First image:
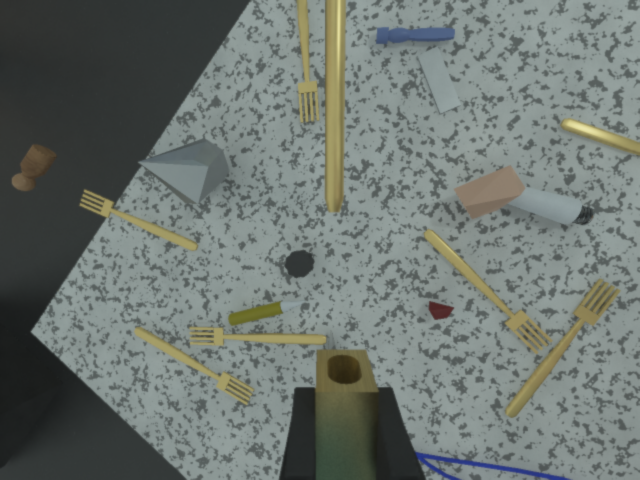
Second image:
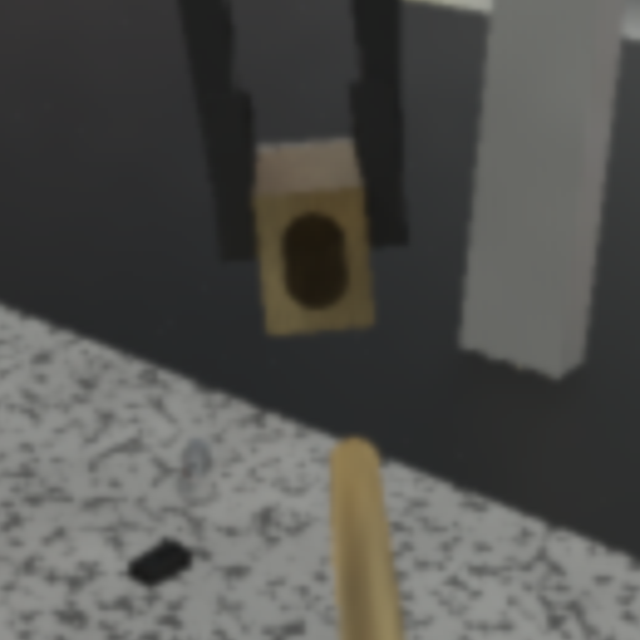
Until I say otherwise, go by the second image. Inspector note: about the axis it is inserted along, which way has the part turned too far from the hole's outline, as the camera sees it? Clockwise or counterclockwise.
clockwise
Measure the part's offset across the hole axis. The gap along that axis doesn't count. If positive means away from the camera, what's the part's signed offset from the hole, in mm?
+13.7 mm
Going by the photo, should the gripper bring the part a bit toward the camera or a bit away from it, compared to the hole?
A bit toward the camera, 13.7 mm.
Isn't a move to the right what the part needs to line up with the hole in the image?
No
